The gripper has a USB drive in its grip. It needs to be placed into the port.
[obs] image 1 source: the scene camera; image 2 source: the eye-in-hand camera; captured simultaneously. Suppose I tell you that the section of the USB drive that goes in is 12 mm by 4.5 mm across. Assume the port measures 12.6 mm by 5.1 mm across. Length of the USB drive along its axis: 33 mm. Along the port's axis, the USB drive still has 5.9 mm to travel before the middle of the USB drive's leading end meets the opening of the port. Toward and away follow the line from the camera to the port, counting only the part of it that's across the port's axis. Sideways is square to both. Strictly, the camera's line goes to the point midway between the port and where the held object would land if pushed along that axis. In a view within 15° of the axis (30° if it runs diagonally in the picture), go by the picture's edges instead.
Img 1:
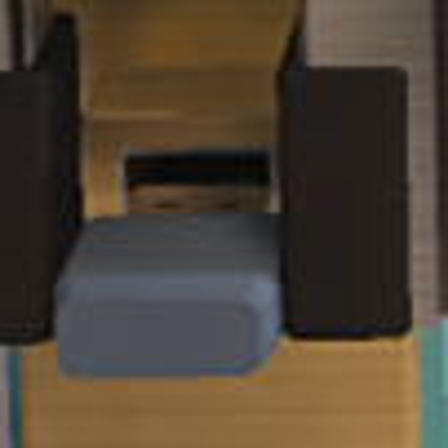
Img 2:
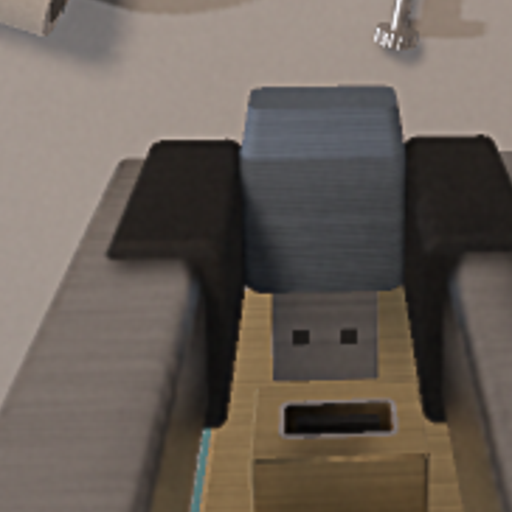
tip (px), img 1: [207, 210]
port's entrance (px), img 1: [197, 181]
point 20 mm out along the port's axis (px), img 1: [169, 254]
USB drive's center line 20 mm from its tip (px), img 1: [178, 285]
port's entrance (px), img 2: [338, 418]
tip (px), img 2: [325, 369]
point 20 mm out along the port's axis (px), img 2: [337, 261]
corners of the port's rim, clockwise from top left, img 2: [285, 405], [390, 401], [394, 432], [283, 435]
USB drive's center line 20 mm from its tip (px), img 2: [323, 210]
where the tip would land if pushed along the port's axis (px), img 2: [325, 414]
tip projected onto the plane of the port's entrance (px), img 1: [215, 189]
